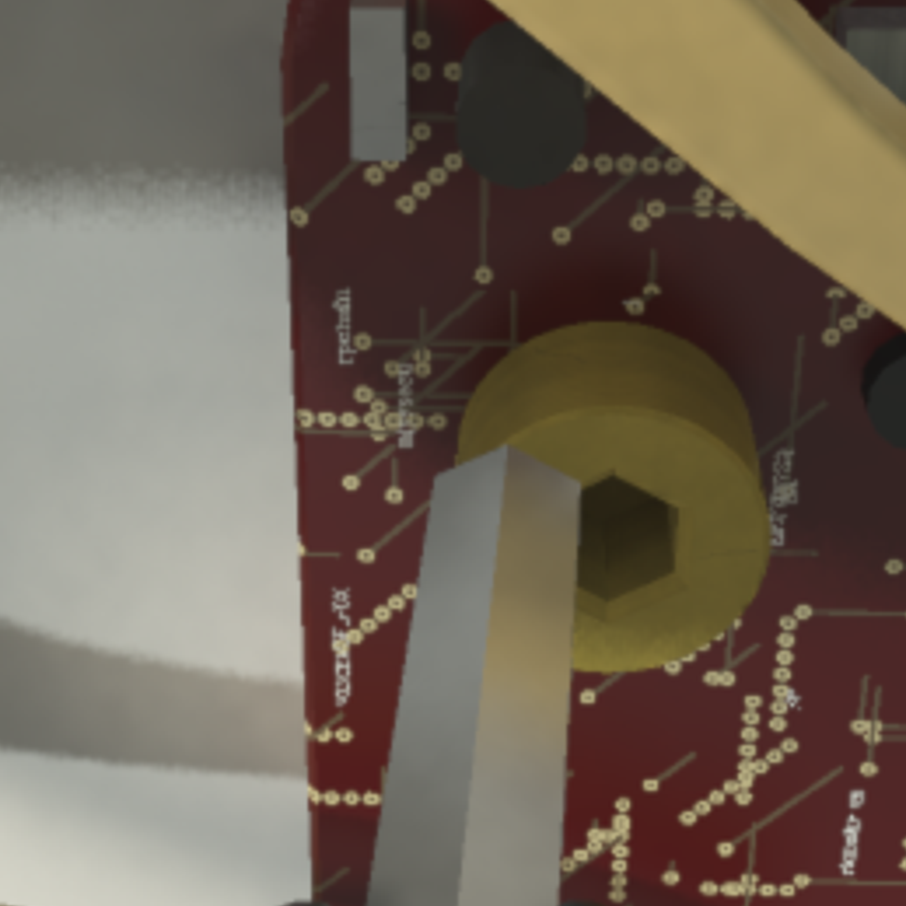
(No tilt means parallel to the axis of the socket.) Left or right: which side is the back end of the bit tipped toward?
Left
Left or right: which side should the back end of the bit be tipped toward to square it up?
Right
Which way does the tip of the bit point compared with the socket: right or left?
Right
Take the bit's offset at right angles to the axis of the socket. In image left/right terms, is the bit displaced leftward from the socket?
Yes
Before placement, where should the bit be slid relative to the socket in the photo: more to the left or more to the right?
It should be slid more to the right.
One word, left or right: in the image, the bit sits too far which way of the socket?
left
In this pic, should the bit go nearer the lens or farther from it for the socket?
Farther
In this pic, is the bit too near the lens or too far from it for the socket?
Too near
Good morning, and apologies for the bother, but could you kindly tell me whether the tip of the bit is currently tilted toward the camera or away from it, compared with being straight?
Toward
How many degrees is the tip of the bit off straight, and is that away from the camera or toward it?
3°, toward the camera
